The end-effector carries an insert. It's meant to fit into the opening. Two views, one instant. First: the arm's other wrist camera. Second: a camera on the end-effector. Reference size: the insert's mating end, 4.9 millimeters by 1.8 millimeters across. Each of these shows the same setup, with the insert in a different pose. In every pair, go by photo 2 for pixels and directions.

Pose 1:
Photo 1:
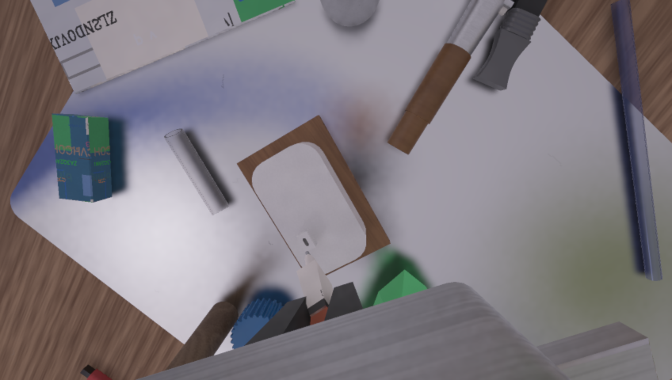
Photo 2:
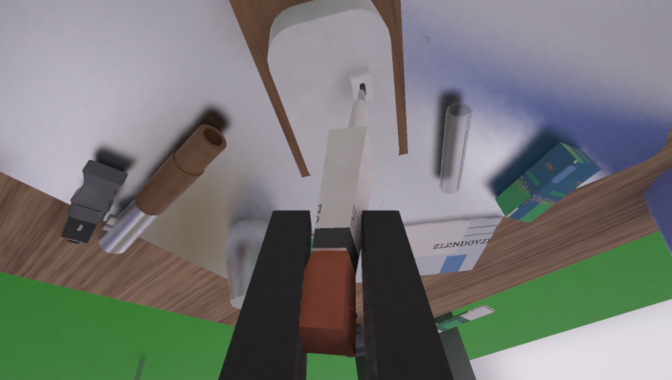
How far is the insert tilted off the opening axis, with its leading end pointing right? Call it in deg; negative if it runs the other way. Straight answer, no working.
12.8
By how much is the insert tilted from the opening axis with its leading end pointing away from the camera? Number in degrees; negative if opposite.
6.5
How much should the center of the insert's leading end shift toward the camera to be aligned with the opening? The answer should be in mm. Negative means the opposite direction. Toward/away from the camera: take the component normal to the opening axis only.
-4.0
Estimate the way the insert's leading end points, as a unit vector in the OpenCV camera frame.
[0.14, -0.70, 0.70]

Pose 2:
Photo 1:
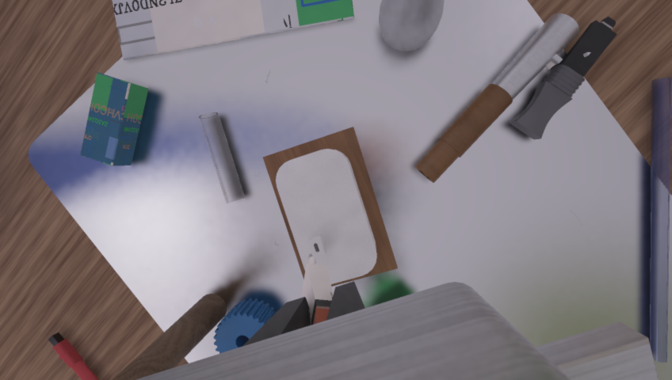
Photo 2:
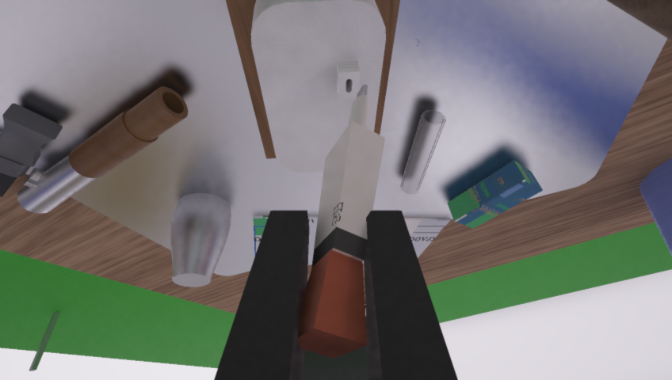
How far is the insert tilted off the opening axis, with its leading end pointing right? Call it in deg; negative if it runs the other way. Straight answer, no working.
11.8
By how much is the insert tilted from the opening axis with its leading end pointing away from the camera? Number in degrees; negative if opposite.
8.6
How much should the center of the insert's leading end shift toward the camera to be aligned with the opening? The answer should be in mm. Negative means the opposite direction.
-1.8
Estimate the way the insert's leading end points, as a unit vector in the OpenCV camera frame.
[0.13, -0.73, 0.67]

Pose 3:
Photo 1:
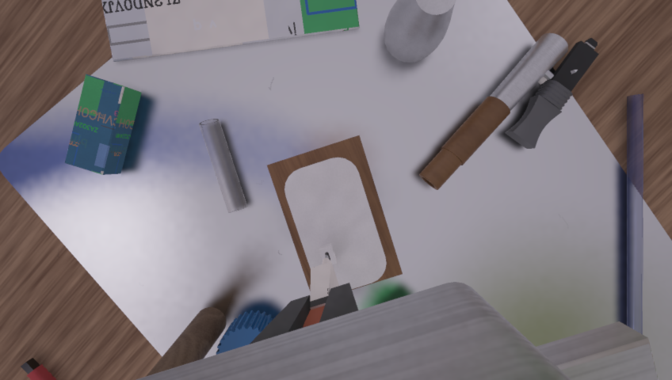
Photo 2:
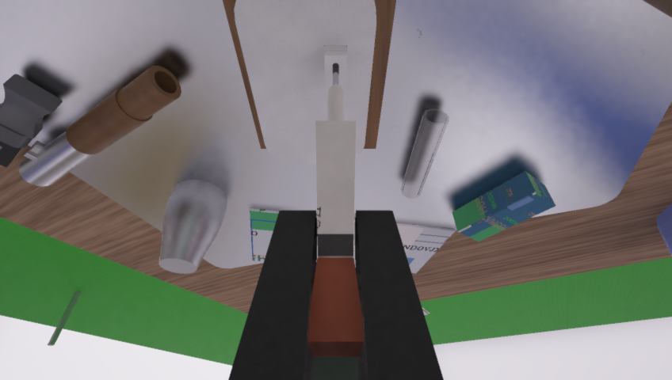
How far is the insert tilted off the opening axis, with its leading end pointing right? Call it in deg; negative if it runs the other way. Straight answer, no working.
0.0
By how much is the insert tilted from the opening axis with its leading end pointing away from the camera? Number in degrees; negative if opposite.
0.0
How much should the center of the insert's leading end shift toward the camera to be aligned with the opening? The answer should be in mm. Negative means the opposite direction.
0.0
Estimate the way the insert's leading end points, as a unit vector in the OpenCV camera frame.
[0.00, -0.78, 0.62]

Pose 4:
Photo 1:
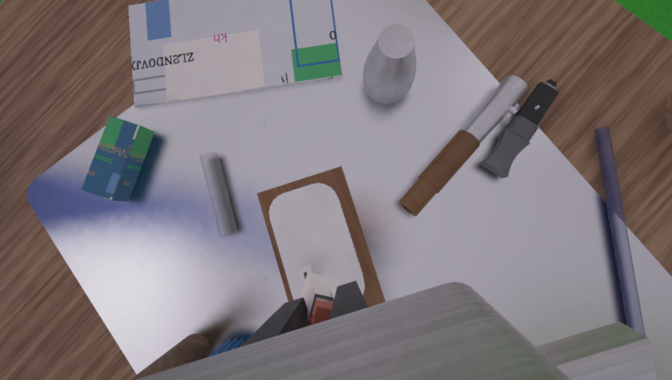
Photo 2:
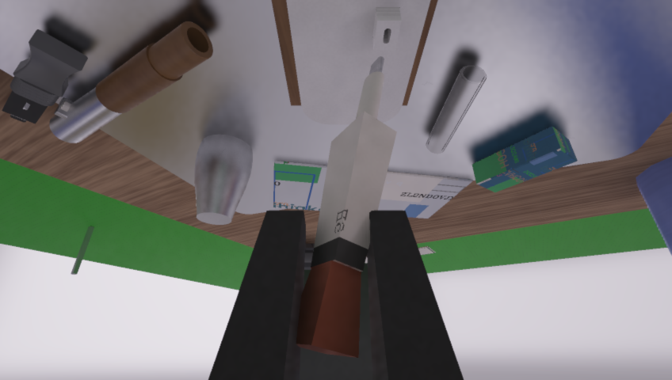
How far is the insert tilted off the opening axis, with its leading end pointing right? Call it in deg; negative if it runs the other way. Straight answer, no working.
10.2
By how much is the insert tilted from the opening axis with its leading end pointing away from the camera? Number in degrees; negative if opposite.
6.4
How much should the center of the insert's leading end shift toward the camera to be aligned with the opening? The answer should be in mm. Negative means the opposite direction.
-0.7
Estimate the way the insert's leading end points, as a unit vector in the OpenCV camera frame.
[0.20, -0.84, 0.51]
